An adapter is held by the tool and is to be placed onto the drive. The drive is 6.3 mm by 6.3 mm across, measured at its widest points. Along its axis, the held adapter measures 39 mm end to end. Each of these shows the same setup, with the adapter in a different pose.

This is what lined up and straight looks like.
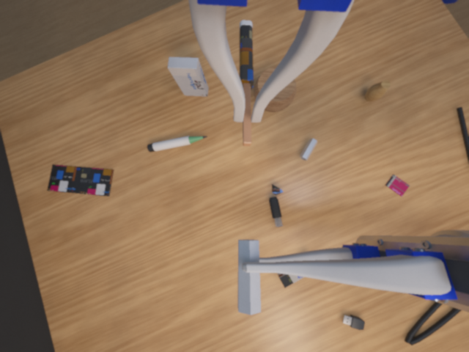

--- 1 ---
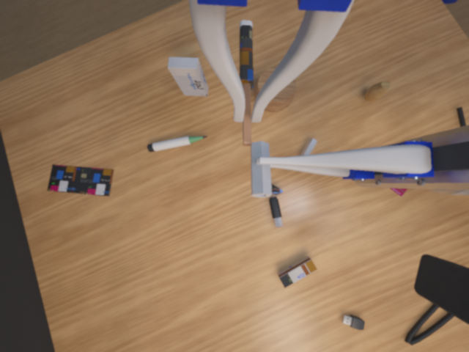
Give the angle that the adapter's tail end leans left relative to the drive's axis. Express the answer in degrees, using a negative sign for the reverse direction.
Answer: 0
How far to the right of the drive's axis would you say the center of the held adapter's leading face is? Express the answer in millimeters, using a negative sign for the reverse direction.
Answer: +9
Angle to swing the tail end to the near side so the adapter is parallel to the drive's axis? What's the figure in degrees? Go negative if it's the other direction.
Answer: 0
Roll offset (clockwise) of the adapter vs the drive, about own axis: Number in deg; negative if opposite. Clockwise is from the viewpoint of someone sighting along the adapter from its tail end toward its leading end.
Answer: 0
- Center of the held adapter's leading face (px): (259, 145)
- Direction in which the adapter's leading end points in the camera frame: [0.01, -0.95, 0.32]
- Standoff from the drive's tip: 2 mm

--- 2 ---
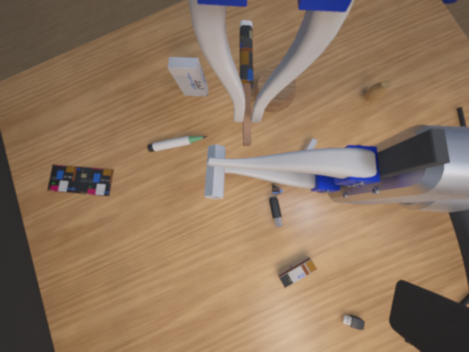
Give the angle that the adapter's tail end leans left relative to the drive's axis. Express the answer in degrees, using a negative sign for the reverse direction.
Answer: +1
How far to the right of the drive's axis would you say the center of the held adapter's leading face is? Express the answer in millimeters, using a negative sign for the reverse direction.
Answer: -23
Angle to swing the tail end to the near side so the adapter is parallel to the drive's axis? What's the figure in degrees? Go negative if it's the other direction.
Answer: +1
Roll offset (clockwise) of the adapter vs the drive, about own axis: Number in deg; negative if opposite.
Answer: -5
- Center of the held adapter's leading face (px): (217, 148)
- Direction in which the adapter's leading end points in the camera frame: [0.03, -0.95, 0.31]
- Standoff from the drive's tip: 2 mm

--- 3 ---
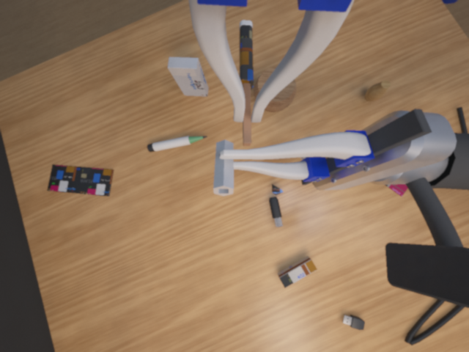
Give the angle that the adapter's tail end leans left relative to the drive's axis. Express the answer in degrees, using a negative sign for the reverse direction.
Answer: -1
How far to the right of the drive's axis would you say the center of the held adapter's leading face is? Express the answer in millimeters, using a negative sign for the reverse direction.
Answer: -17
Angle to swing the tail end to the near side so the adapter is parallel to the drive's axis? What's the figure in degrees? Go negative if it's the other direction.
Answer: -14
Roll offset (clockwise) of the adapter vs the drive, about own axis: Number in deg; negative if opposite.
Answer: +1
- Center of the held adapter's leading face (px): (224, 145)
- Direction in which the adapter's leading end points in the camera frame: [-0.01, -0.84, 0.54]
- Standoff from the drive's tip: 2 mm

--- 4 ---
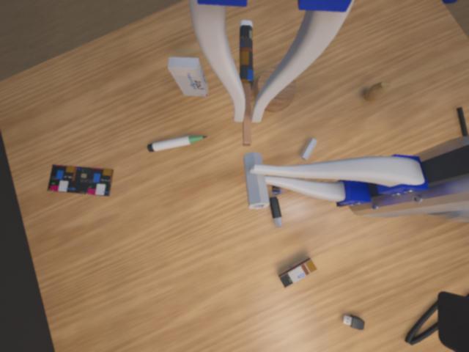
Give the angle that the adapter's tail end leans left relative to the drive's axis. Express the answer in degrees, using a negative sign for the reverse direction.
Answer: -6
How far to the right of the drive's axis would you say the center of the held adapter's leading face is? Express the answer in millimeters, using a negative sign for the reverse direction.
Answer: +4
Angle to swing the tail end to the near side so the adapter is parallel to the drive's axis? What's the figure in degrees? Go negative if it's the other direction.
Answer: -8
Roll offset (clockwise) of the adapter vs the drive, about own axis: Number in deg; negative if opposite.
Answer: +2
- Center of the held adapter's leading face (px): (251, 156)
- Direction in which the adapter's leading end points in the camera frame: [-0.08, -0.89, 0.45]
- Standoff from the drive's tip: 10 mm

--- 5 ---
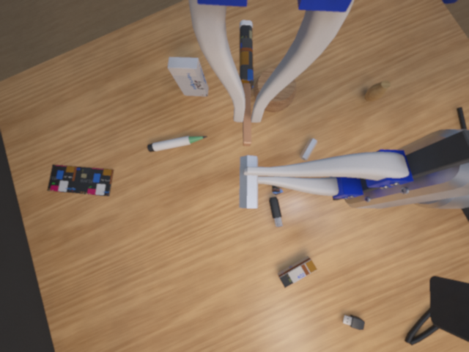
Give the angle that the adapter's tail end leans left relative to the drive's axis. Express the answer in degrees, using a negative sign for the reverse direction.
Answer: +1
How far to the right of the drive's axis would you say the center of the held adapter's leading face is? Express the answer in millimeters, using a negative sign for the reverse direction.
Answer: +1
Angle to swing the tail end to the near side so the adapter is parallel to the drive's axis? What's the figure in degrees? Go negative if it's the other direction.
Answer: +8
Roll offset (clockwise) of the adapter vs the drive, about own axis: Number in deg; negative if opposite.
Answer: -15
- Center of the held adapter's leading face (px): (249, 157)
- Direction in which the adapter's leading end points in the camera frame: [0.02, -0.98, 0.18]
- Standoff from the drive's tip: 9 mm

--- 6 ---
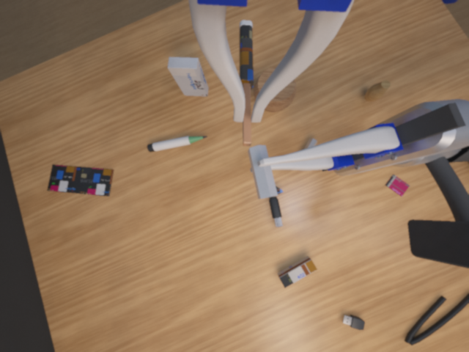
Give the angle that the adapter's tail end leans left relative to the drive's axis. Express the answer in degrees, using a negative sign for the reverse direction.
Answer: -11
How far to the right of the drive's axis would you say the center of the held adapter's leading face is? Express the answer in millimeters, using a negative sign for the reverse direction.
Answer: +7
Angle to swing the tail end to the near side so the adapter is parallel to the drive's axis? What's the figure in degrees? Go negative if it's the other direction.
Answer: +9
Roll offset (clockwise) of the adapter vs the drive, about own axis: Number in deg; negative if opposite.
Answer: +2
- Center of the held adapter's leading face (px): (256, 148)
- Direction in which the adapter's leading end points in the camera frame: [-0.20, -0.97, 0.17]
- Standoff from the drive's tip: 3 mm

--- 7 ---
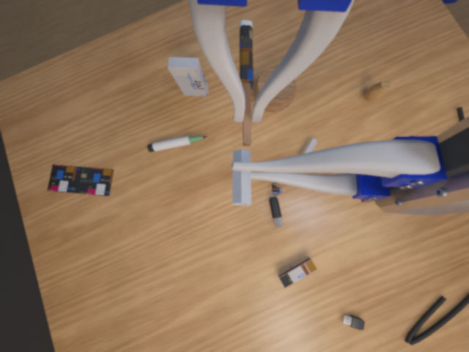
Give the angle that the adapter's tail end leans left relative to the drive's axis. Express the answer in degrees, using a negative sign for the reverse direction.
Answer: 0
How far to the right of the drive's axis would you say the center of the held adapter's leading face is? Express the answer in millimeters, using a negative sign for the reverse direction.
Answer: -4
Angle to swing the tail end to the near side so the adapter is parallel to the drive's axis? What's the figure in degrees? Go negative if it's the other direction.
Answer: +1
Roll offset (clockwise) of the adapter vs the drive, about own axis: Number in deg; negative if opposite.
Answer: -6
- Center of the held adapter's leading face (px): (241, 152)
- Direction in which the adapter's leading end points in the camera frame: [0.01, -0.96, 0.29]
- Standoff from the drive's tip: 8 mm
